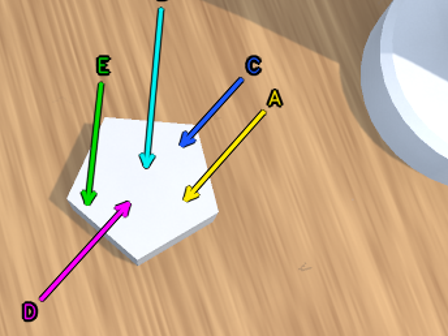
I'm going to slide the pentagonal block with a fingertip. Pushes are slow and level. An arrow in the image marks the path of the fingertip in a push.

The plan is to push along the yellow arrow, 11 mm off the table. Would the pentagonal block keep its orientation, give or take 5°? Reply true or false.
false
